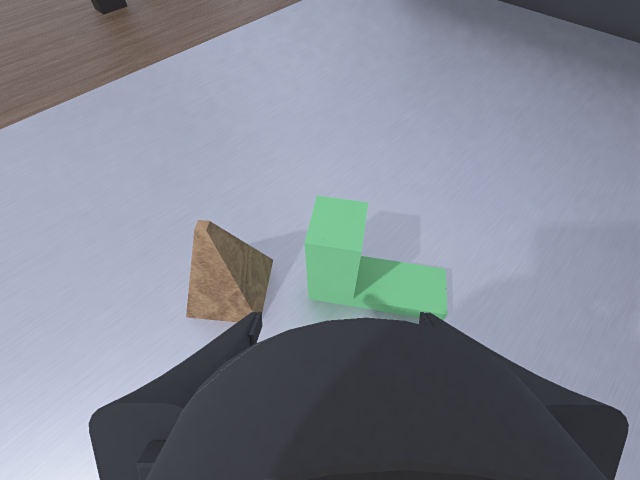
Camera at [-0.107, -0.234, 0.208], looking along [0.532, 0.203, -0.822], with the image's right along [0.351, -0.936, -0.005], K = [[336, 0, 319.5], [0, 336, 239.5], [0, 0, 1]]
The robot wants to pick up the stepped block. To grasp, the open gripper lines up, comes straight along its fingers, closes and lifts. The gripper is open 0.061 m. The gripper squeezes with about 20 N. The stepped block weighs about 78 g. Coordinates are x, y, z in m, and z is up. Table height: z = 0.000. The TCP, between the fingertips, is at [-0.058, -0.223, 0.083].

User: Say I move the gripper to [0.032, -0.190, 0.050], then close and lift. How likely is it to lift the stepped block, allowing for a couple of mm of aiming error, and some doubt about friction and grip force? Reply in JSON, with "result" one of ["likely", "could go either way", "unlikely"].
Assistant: {"result": "likely"}
